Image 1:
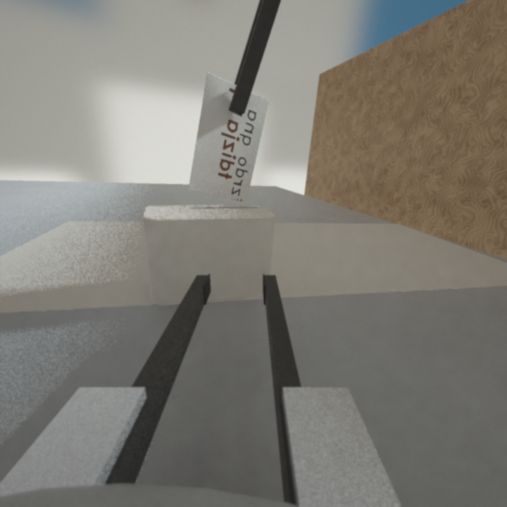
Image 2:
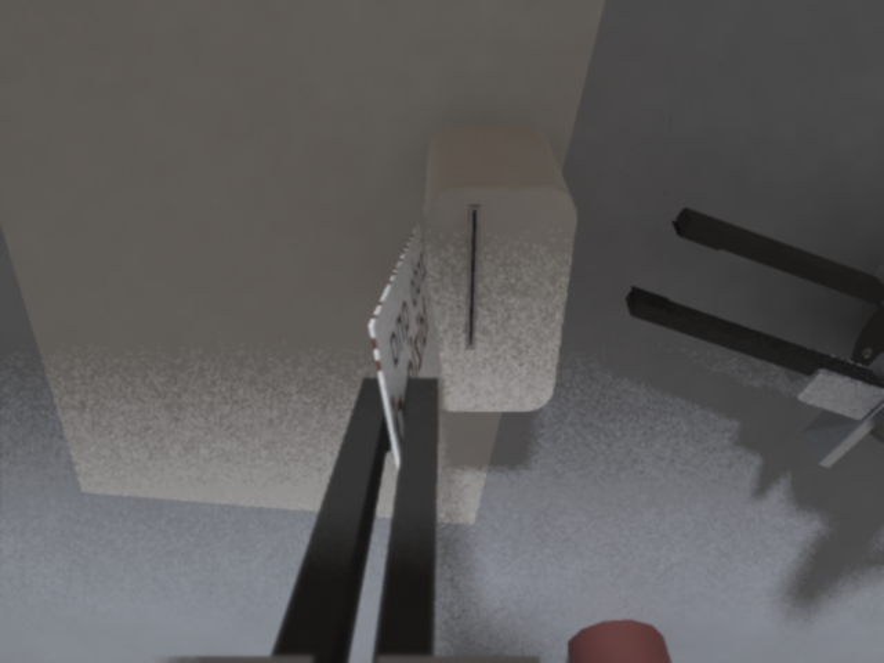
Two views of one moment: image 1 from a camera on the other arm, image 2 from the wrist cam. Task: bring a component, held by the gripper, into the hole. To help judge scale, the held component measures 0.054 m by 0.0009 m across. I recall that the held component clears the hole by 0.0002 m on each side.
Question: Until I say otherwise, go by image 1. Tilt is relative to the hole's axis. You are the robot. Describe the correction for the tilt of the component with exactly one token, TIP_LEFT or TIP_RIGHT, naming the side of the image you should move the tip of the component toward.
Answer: TIP_RIGHT

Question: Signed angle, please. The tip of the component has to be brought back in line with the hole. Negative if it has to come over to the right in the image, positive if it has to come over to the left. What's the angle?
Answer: -11°

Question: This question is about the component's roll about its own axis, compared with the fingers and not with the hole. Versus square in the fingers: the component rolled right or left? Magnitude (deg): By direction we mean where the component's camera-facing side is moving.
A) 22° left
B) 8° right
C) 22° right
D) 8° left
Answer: B

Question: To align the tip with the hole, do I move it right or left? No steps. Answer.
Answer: Right

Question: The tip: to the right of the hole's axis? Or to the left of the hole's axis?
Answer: Left

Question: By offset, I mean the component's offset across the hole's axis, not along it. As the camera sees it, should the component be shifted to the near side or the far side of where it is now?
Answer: the near side

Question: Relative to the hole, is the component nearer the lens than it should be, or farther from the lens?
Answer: Farther

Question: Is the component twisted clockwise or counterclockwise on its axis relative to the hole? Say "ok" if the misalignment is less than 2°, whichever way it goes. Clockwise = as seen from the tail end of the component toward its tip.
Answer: Counterclockwise

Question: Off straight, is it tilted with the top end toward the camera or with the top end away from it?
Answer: Top away

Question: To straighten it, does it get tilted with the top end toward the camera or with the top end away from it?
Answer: Top toward
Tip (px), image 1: (219, 196)
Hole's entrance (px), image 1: (226, 206)
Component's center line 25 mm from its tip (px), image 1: (224, 166)
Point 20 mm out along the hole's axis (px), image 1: (226, 181)
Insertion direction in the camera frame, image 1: [-0.06, 0.93, 0.36]
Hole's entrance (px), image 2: (472, 282)
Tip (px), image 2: (429, 299)
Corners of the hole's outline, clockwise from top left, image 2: (472, 212), (476, 212), (472, 343), (468, 343)
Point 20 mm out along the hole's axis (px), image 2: (474, 314)
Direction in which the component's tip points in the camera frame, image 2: [0.07, -0.39, 0.92]
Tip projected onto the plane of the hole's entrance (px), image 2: (430, 290)
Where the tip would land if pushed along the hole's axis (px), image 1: (219, 203)

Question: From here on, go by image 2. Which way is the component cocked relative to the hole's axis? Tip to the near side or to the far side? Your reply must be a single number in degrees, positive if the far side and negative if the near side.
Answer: 12
